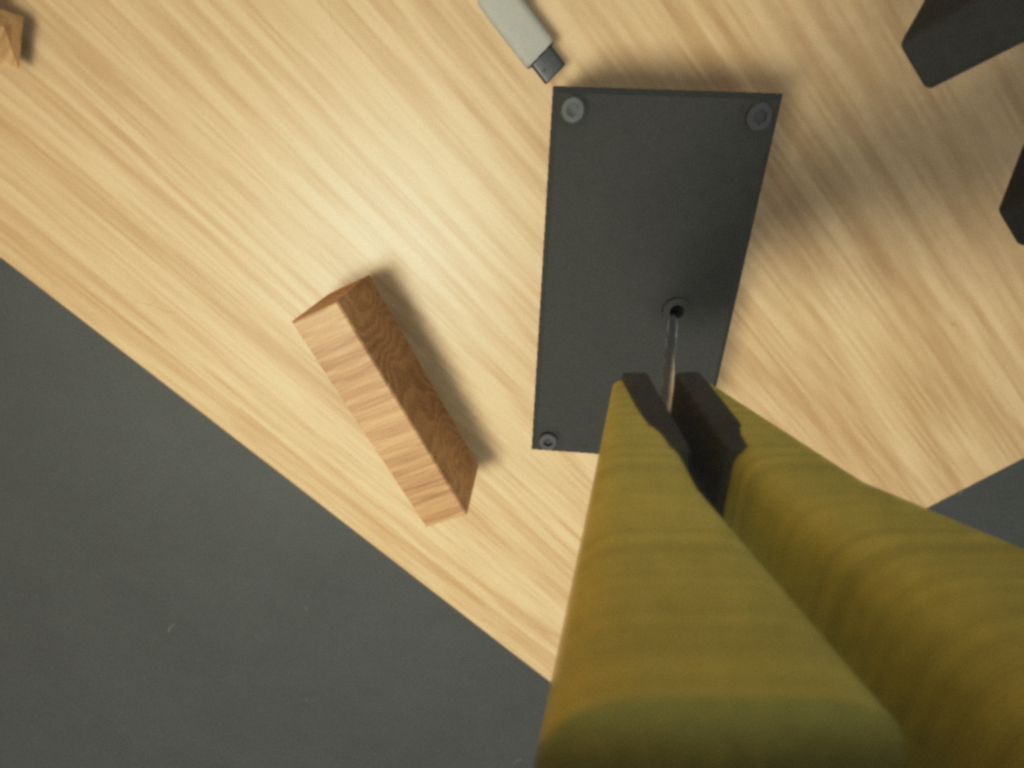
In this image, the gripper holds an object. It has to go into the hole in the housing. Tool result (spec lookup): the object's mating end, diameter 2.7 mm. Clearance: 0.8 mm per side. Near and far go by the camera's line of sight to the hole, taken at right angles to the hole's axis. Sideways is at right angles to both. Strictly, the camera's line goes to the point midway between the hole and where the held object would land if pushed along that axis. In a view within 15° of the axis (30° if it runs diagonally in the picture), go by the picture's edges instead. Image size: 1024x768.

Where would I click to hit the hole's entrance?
(676, 312)
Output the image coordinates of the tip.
(673, 315)
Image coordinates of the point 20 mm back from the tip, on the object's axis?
(670, 346)
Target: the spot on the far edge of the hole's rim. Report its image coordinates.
(680, 317)
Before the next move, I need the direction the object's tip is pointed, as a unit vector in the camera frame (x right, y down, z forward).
[0.28, -0.52, 0.80]
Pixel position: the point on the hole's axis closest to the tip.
(678, 314)
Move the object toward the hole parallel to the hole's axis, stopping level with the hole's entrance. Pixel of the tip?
(671, 312)
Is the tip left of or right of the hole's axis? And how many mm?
1 mm left
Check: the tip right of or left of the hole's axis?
left
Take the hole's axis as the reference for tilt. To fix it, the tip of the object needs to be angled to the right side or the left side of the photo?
It needs to be angled to the left side.
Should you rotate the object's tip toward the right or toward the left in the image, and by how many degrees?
Toward the left, 13.5°
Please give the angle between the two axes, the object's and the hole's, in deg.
13.6
